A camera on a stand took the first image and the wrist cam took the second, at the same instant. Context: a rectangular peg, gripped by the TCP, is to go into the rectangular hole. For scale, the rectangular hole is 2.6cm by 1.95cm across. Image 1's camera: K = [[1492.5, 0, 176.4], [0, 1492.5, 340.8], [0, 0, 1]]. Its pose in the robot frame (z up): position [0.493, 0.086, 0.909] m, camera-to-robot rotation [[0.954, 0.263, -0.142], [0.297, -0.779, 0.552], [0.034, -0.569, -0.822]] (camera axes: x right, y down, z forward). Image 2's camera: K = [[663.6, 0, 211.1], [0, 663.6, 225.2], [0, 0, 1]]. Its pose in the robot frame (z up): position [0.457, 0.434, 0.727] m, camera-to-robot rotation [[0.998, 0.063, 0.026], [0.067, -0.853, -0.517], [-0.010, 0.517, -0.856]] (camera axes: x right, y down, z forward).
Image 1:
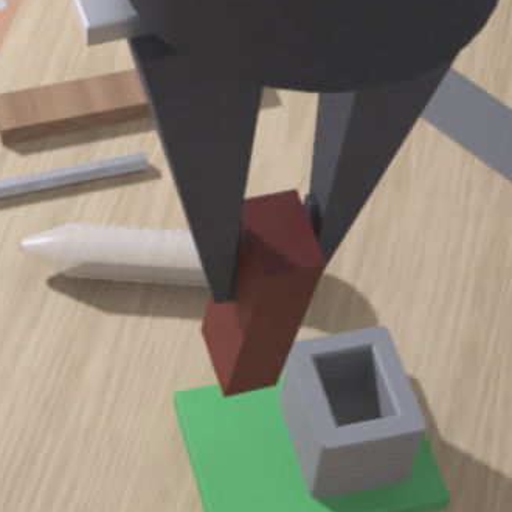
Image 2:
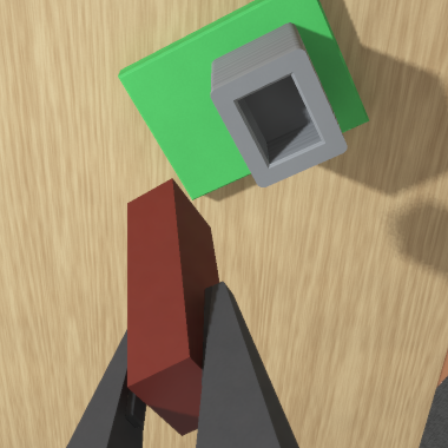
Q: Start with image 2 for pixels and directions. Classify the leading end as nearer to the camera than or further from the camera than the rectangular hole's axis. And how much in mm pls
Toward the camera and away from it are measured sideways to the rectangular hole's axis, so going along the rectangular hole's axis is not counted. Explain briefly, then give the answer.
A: Image 2: leading end at [170, 215], rectangular hole at [280, 122]
Image 1: leading end at [238, 357], rectangular hole at [355, 385]
Let g be the gap along the axis, d the offset away from image 2's camera, and s the offset to the right in image 2
s ≈ -36.3 mm
In image 2 it looks 20.8 mm out along the axis: 0.39 g + 0.9 d + 0.19 s = 20.8
In image 1 it looks -0.3 mm out along the axis: 0.56 g - 0.83 d + 0.05 s = -0.3
Solving: g = 29.4 mm, d = 18.0 mm
Final answer: 18.0 mm further
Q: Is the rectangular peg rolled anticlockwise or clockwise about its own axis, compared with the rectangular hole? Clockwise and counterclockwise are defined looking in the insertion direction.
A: Anticlockwise
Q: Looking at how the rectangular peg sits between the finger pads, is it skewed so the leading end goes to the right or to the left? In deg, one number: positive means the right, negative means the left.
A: -3
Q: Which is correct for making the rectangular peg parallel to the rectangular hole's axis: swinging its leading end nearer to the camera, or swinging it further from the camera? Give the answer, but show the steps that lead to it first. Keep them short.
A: Leading end at [170, 215]
50 mm back along its center line: [179, 332]
If it were straight, that would be at [157, 317]
The difference has a component of 17.1 px further from the camera
At about 3.12 px/mm, that's 17.1 / 3.12 = 5.5 mm
Its rear end leans asin(5.5 / 50) = 6° that way, so its leading end points nearer to the camera
Final answer: Further
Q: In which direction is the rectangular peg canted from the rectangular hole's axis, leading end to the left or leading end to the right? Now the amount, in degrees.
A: 6° left
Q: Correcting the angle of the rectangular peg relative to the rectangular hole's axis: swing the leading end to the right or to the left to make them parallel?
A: Right
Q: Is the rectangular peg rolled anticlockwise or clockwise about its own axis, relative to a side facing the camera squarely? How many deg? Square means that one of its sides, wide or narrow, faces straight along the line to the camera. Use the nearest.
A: 29° anticlockwise
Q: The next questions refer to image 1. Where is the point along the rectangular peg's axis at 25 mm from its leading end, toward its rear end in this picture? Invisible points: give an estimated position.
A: [251, 317]
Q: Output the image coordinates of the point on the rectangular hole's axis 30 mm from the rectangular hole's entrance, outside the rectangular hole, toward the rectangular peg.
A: [369, 330]
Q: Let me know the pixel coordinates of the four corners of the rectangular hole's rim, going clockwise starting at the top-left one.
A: [314, 357], [372, 346], [398, 413], [338, 425]
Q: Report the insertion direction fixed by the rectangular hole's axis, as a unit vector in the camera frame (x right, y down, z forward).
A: [-0.03, 0.57, 0.82]
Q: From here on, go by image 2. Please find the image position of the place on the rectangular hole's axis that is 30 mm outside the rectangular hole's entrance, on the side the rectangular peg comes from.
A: [288, 161]
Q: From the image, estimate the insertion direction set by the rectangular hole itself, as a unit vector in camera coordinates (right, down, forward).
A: [0.01, -0.52, 0.86]
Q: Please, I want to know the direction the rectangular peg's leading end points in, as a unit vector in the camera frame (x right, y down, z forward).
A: [-0.10, -0.60, 0.79]
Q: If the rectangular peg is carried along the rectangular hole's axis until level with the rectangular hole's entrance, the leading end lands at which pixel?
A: [175, 173]
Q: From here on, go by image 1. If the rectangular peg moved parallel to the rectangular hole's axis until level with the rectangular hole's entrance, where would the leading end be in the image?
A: [231, 410]
